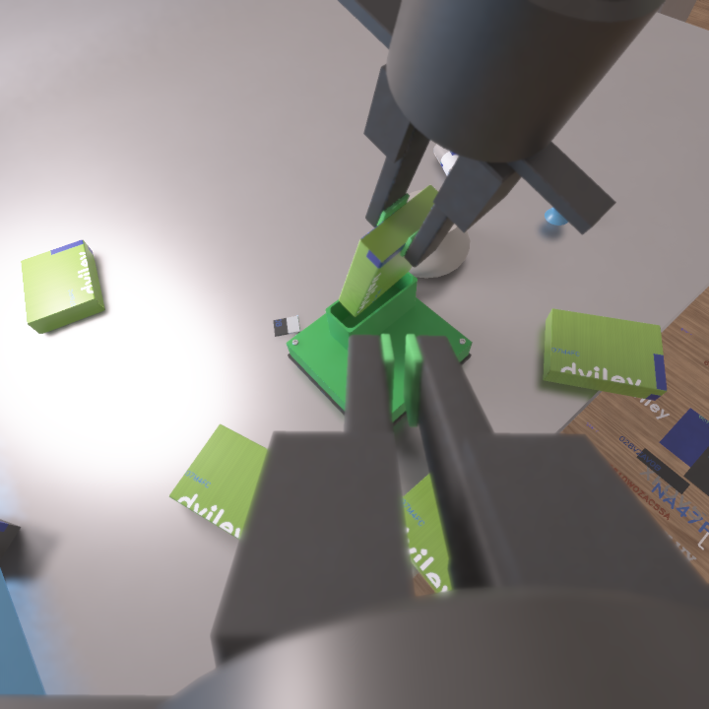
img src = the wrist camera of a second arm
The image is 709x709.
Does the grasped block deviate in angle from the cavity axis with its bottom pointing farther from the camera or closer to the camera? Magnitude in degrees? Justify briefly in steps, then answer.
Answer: Bottom at [375, 284]
50 mm back along its center line: [393, 249]
If it were straight, that would be at [373, 232]
The difference has a component of 14.0 px closer to the camera
At about 1.21 px/mm, that's 14.0 / 1.21 = 11.6 mm
Its upper end leans asin(11.6 / 50) = 13° that way, so its bottom points farther from the camera
Final answer: farther, 13°
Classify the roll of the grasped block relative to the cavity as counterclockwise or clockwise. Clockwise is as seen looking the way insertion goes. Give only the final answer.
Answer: counterclockwise
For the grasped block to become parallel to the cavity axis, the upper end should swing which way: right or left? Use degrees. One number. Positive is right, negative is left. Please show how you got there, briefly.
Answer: Bottom at [375, 284]
50 mm back along its center line: [393, 249]
If it were straight, that would be at [373, 232]
The difference has a component of 18.8 px right
At about 1.64 px/mm, that's 18.8 / 1.64 = 11.5 mm
Its upper end leans asin(11.5 / 50) = 13° that way, so its bottom points left
Final answer: -13
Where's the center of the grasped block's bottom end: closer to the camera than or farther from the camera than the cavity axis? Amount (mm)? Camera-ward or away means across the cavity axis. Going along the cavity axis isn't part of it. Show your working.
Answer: Bottom at [375, 284], cavity at [372, 294]
Gap along the axis ≈ 10.1 mm
Pushed straight in, it lands at [375, 293]
Its miss has a component of 1.1 px farther from the camera
Scale that way ≈ 1.09 px/mm
Offset = 1.1 / 1.09 = 1.0 mm
Final answer: farther, 1.0 mm
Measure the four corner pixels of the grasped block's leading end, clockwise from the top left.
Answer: [337, 299], [394, 253], [410, 269], [354, 317]
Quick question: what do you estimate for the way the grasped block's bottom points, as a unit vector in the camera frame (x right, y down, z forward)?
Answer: [-0.18, 0.28, 0.94]
